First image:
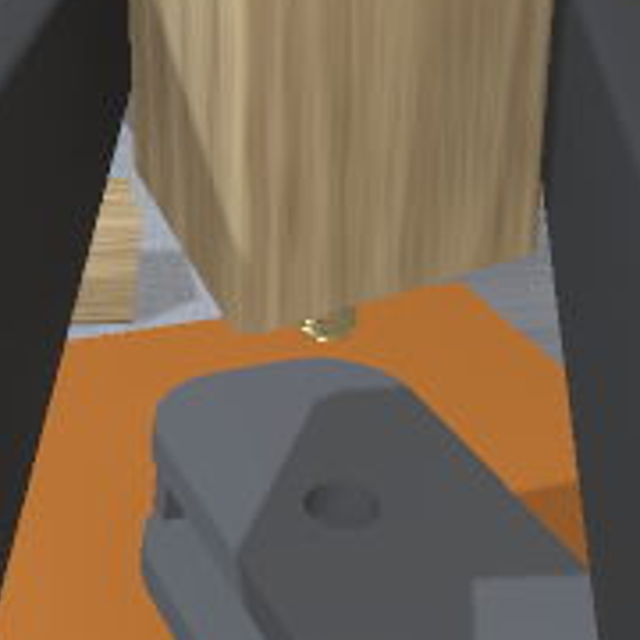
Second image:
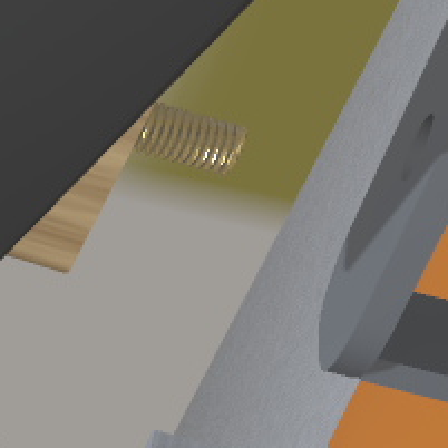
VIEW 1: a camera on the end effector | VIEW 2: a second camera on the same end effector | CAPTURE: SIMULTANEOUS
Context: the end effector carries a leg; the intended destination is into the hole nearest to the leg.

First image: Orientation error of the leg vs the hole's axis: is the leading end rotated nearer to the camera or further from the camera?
further
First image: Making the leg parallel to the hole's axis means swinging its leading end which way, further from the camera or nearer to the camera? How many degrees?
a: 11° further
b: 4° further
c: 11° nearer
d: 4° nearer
c
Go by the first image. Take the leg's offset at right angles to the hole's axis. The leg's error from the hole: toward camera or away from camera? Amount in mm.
Away from camera, 2 mm.
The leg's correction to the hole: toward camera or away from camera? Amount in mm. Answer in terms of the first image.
Toward camera, 2 mm.
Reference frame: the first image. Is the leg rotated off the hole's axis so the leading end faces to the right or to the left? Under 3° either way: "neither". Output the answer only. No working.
right
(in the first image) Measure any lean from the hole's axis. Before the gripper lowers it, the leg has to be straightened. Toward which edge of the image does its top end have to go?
Right
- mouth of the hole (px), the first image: (342, 504)
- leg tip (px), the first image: (326, 322)
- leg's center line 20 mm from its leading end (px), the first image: (329, 139)
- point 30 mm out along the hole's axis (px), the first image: (379, 208)
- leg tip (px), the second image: (233, 151)
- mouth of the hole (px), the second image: (417, 147)
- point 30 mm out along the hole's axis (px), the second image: (127, 90)
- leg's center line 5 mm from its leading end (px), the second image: (189, 138)
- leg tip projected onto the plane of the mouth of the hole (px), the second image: (402, 186)
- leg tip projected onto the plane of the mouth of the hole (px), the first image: (307, 485)
